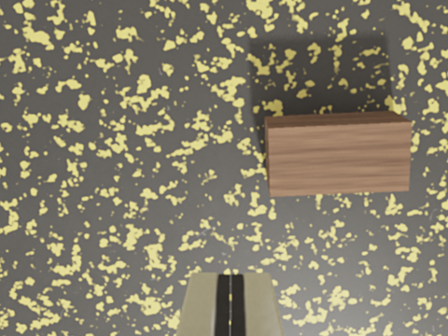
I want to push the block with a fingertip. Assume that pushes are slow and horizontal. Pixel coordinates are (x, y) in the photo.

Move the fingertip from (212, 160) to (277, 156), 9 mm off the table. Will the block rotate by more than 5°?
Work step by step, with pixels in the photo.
In the photo, it goes mostly right.
The center of mass is at (334, 152).
The push's line passes through the center of mass.
Pushing right, through the center of mass, slides it with almost no turn.
Answer: No.
